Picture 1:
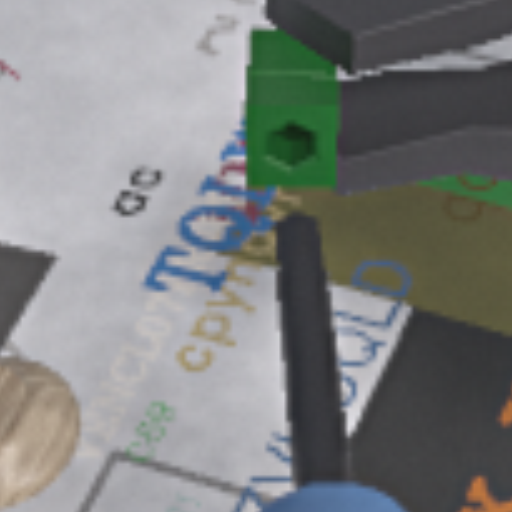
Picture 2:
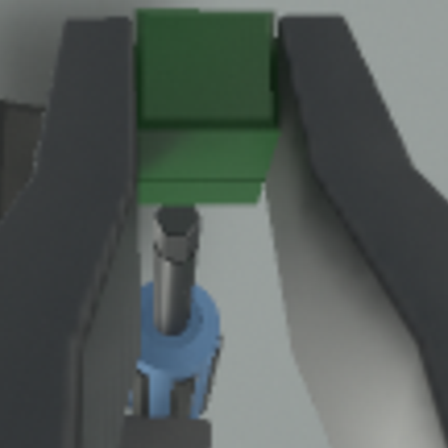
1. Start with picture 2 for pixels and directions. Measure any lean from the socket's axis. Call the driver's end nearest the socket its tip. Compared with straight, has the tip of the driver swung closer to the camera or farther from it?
farther
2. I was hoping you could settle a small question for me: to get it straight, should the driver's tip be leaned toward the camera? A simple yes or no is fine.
Yes
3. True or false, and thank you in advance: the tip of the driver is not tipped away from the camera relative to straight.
False
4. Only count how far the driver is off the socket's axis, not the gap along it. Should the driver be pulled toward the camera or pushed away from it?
pushed
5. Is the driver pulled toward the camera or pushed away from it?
pulled
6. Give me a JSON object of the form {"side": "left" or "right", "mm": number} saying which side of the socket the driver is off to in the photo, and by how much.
{"side": "left", "mm": 1.3}
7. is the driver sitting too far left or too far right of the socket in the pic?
too far left
